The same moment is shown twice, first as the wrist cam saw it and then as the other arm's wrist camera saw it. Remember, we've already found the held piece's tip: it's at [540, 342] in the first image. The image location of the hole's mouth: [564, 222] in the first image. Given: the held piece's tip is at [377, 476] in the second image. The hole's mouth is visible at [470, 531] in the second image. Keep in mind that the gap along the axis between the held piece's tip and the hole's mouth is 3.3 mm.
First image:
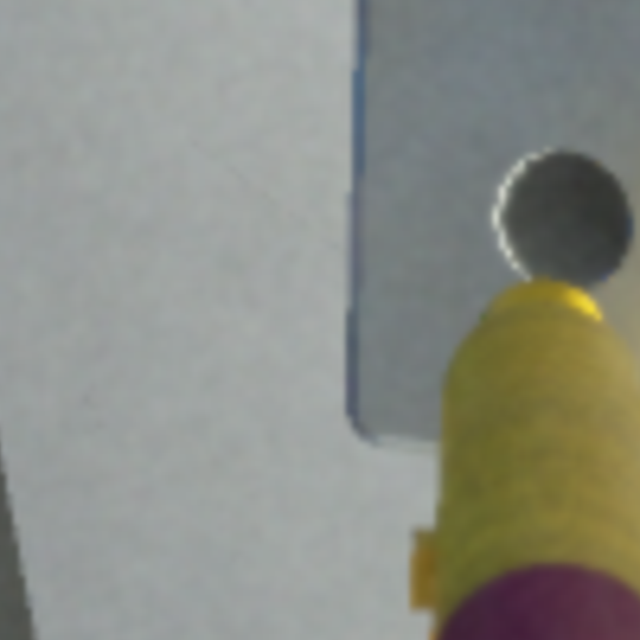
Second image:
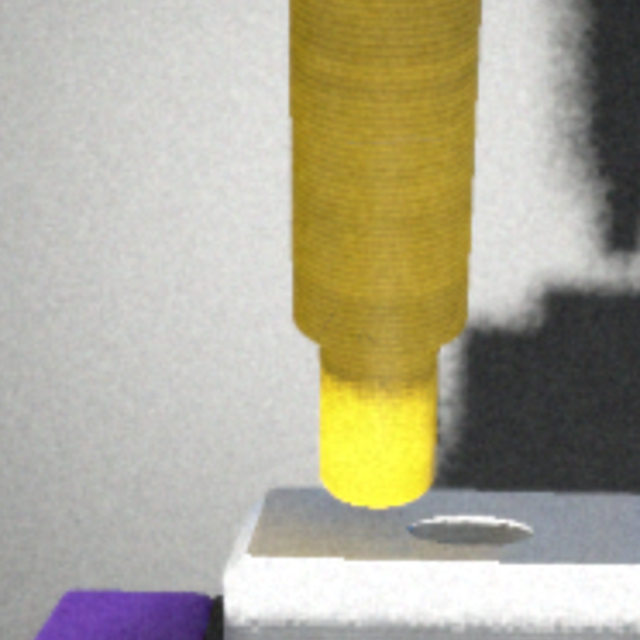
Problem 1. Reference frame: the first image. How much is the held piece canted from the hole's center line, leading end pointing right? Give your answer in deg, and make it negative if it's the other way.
-21
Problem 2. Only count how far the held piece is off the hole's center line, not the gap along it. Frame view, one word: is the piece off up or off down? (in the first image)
down
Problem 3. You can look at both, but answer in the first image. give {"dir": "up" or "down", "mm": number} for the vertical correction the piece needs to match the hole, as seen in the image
{"dir": "up", "mm": 5.8}
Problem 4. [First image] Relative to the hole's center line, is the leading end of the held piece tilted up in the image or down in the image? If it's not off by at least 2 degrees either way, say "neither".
neither
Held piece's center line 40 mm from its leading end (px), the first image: [550, 577]
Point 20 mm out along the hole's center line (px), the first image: [421, 305]
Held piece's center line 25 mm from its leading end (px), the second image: [383, 88]
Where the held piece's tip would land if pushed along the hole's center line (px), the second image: [376, 529]
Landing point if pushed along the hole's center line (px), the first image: [562, 328]
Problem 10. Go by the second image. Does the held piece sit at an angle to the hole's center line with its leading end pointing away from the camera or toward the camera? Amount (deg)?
Away, 21 degrees
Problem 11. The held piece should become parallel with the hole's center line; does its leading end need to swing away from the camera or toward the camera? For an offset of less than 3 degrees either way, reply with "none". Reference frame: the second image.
Toward
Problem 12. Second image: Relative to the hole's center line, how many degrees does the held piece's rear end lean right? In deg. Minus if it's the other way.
0
